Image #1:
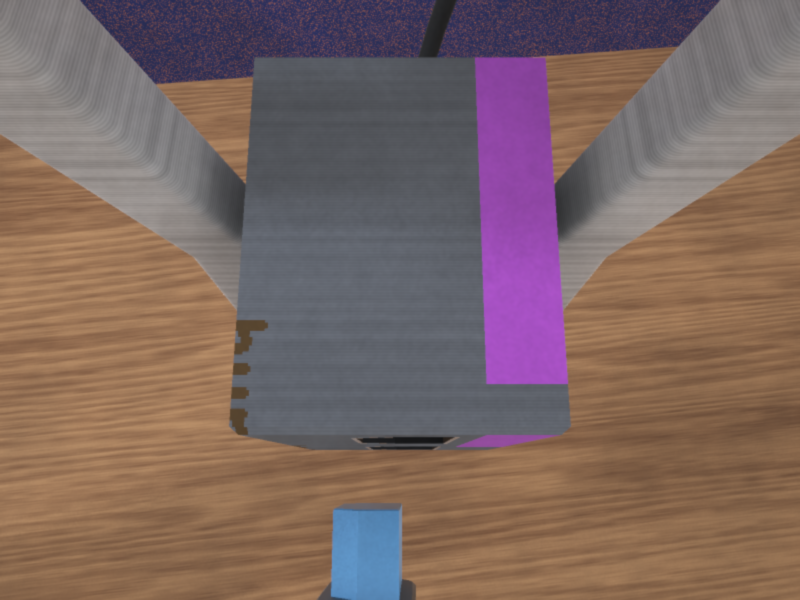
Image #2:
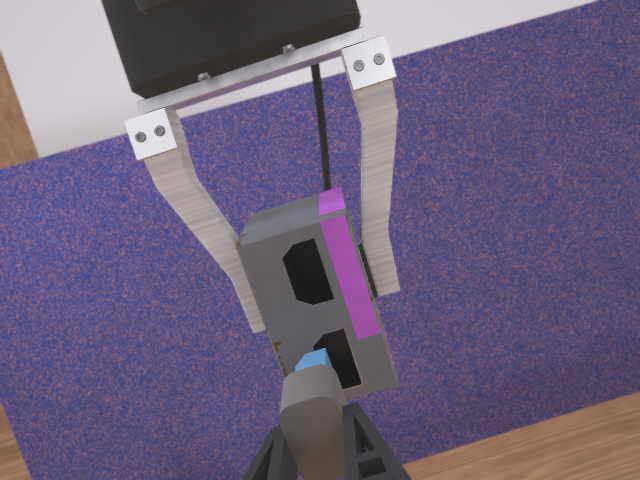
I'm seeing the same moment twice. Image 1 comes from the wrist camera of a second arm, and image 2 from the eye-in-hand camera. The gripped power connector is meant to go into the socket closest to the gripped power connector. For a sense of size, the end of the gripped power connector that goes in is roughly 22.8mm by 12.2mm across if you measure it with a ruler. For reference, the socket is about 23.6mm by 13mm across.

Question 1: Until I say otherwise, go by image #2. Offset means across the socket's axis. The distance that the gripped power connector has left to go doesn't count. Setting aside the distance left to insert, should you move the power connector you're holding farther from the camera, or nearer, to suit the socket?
Nearer
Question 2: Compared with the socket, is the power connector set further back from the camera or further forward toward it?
Further back
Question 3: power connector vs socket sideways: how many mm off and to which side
6.3 mm, left
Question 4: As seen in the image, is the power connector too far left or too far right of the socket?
Too far left
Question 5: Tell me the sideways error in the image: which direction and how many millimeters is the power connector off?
Left, 6.3 mm
